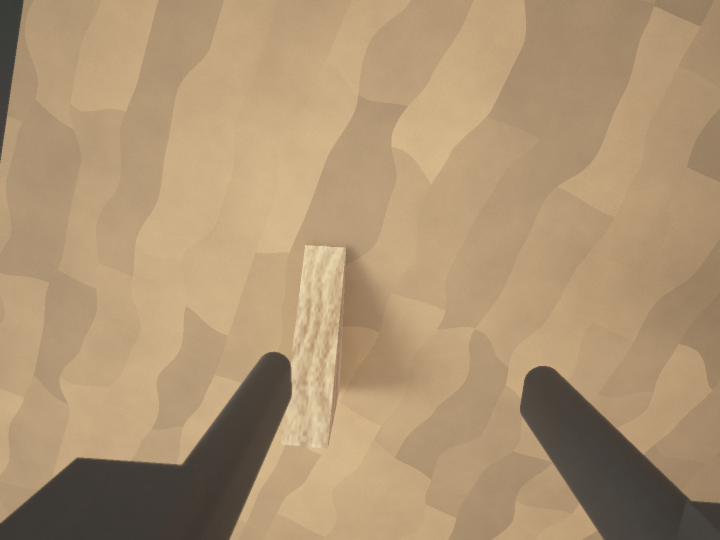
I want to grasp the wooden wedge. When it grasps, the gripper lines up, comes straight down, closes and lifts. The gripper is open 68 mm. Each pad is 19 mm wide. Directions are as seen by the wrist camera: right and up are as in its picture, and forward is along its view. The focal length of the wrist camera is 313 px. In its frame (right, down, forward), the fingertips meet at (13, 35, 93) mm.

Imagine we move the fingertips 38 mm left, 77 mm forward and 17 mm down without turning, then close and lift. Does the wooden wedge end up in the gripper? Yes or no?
Yes

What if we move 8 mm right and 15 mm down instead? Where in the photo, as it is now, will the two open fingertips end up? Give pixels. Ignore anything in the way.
(318, 429) and (548, 444)

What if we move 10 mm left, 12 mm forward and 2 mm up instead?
(271, 361) and (472, 371)

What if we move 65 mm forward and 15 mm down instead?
(319, 363) and (454, 371)

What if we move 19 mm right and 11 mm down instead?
(354, 417) and (585, 431)

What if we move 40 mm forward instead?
(312, 347) and (471, 355)

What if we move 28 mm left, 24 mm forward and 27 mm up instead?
(232, 287) and (412, 294)

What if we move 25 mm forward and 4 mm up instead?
(305, 345) and (486, 354)

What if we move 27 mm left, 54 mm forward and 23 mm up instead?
(260, 291) and (403, 297)
